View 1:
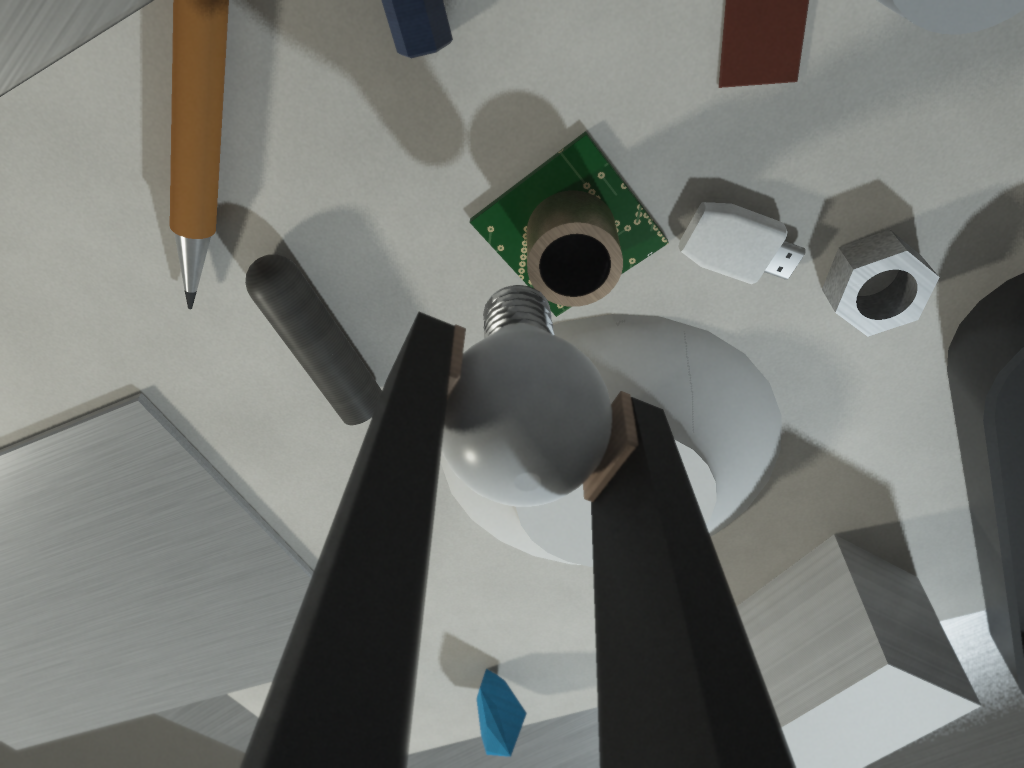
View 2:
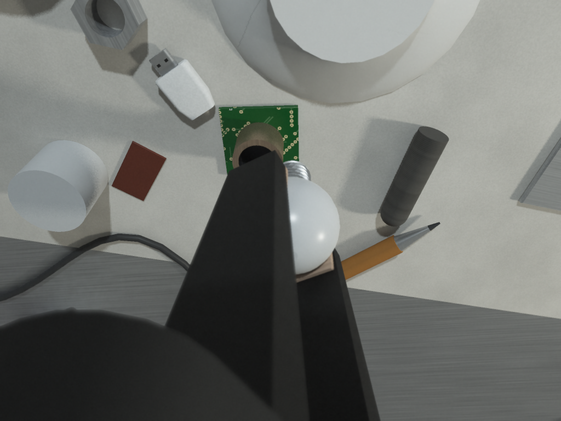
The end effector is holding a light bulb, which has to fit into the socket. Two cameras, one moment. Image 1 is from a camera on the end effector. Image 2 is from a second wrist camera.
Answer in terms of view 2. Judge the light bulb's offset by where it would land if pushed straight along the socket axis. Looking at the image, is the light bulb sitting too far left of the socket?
No

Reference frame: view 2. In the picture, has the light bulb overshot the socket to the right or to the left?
It has overshot to the right.

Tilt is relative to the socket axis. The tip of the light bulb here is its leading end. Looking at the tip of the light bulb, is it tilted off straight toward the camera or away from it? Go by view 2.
Away

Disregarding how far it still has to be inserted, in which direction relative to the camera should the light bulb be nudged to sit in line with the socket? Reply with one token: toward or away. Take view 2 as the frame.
toward

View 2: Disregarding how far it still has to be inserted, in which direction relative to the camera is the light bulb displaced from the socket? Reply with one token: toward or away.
away

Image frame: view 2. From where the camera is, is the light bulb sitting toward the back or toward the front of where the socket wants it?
back
